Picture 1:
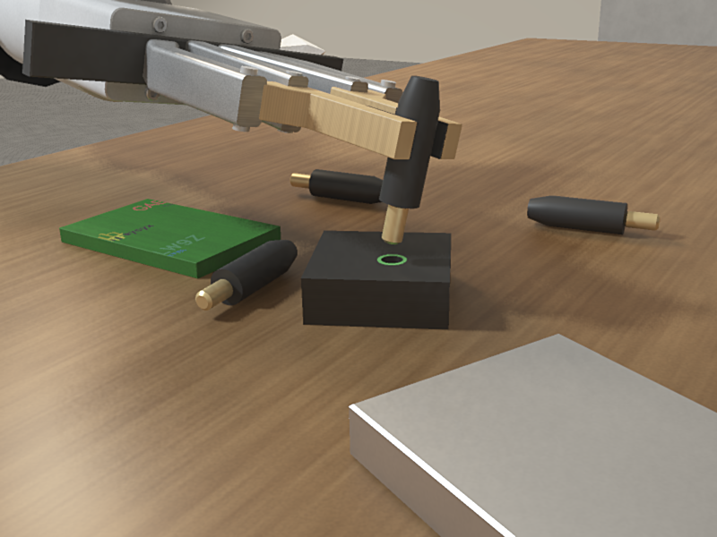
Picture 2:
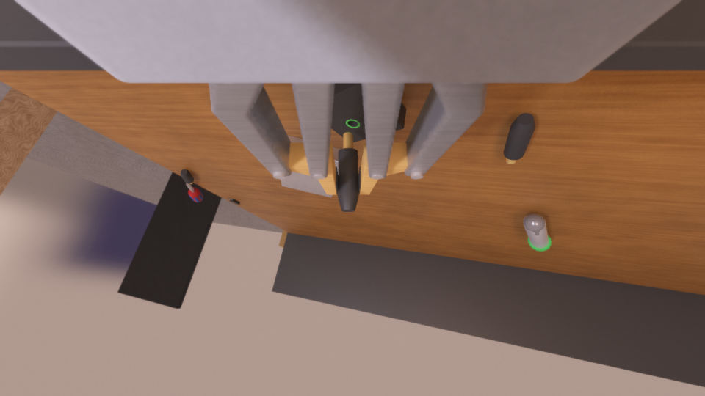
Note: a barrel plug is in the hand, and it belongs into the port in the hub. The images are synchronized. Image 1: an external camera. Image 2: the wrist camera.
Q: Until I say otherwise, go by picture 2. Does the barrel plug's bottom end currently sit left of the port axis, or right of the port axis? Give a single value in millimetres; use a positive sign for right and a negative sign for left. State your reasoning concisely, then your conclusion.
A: Tip at [348, 133], port at [352, 123]
Gap along the axis ≈ 5.8 mm
Pushed straight in, it lands at [350, 124]
Its miss has a component of 2.5 px left
Scale that way ≈ 1.8 px/mm
Offset = 2.5 / 1.8 = 1.4 mm
Final answer: -1.4
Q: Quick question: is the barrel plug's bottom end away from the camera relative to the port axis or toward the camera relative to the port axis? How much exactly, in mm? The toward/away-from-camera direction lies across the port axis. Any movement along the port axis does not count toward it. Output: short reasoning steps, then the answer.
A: Picture 2: tip at [348, 133], port at [352, 123]
Picture 1: tip at [391, 242], port at [392, 259]
Let g be the gap along the axis, d the offset away from picture 2's camera, and s the offset to the right in picture 2
s ≈ -1.4 mm
In picture 2 it looks 5.6 mm out along the axis: 0.83 g + 0.56 d = 5.6
In picture 1 it looks 4.7 mm out along the axis: 0.93 g - 0.28 d + 0.23 s = 4.7
Solving: g = 5.8 mm, d = 1.4 mm
Final answer: Away, 1.4 mm
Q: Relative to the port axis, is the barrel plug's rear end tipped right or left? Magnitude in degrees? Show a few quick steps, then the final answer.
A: Tip at [348, 133]
30 mm back along its center line: [348, 185]
If it were straight, that would be at [337, 183]
The difference has a component of 11.0 px right
At about 1.93 px/mm, that's 11.0 / 1.93 = 5.7 mm
Its rear end leans asin(5.7 / 30) = 11° that way, so its tip points left
Final answer: Right, 11°
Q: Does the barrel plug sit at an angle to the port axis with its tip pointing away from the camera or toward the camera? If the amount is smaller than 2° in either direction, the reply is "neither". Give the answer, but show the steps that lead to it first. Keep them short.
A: Tip at [348, 133]
30 mm back along its center line: [348, 185]
If it were straight, that would be at [337, 183]
The difference has a component of 1.6 px away from the camera
At about 0.69 px/mm, that's 1.6 / 0.69 = 2.3 mm
Its rear end leans asin(2.3 / 30) = 4° that way, so its tip points toward the camera
Final answer: Toward
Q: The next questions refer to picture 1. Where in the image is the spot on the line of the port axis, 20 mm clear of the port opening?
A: [391, 188]
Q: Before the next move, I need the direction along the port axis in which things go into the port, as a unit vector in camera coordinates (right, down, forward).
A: [0.02, 0.93, 0.37]
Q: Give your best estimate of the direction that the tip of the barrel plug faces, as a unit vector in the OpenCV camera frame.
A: [-0.18, 0.93, 0.31]
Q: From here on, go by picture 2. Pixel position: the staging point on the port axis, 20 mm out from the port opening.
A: [346, 155]
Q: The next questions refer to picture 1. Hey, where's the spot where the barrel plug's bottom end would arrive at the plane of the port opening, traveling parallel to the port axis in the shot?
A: [391, 262]
